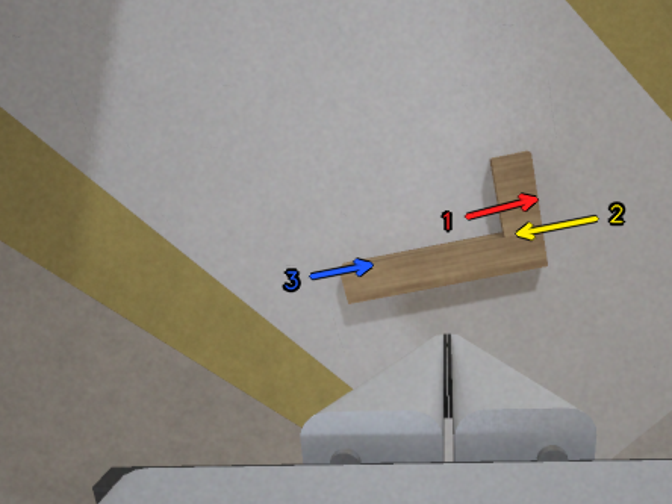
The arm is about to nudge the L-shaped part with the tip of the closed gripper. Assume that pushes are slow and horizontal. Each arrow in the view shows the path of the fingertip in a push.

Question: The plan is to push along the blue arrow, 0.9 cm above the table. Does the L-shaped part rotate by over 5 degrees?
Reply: No
